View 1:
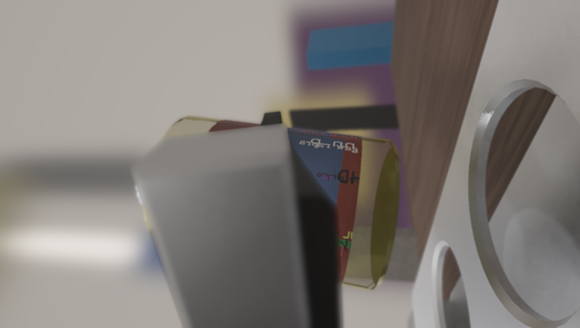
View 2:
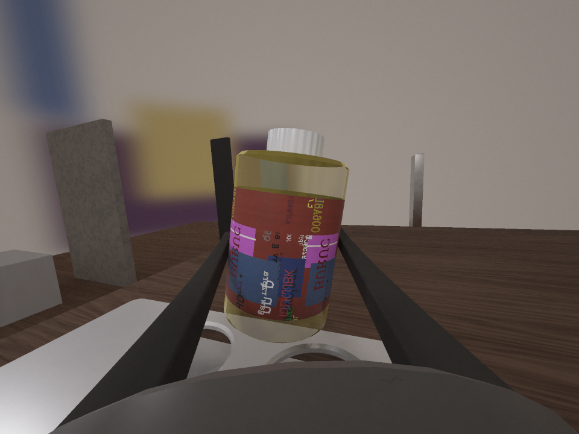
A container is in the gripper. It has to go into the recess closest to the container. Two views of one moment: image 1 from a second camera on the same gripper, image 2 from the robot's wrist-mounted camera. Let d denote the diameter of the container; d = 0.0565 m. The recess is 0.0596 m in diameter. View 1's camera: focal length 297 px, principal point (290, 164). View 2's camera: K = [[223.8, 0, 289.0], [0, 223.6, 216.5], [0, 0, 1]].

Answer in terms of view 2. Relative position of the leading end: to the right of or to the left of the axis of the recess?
left

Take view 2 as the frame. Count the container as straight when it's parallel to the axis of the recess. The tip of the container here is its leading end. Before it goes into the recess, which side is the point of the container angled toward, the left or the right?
It's angled toward the left.

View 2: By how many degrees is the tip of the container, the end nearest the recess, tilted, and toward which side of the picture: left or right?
10° to the left

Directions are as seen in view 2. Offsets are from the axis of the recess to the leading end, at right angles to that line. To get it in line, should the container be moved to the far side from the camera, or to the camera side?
To the camera side, 19.4 mm.

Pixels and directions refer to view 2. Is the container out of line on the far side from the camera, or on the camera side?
On the far side from the camera, 19.4 mm.
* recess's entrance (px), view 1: (509, 198)
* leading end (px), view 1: (382, 213)
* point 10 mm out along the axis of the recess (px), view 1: (469, 198)
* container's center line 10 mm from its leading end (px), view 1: (356, 209)
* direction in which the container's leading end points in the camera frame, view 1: [0.98, 0.14, -0.15]
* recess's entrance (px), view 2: (316, 388)
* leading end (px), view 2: (275, 309)
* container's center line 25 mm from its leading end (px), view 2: (280, 267)
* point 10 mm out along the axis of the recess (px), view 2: (315, 370)
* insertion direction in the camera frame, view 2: [0.05, 0.99, 0.15]
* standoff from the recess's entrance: 31.5 mm
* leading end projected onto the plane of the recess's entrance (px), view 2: (278, 359)
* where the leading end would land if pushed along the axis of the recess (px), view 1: (474, 215)

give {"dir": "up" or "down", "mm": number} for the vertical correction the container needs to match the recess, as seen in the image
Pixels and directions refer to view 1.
{"dir": "up", "mm": 5.5}

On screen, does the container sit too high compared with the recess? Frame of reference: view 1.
No

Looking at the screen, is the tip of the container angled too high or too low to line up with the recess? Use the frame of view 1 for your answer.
Too low

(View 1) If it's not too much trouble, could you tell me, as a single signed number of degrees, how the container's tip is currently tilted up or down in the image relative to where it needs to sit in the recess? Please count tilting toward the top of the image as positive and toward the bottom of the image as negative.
-8°
